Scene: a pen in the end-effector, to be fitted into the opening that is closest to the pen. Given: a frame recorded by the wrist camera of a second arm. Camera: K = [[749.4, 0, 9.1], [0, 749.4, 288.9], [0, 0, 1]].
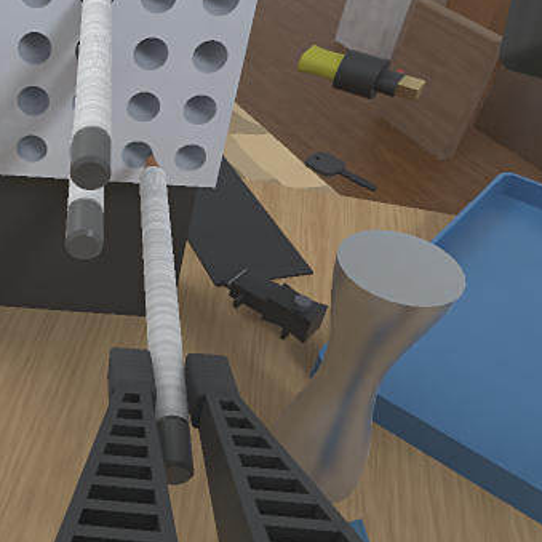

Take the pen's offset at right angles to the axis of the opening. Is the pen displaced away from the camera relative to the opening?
No

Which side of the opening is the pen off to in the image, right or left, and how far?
Right, 5.1 mm

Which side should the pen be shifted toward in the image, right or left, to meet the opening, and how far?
Left, 5.1 mm
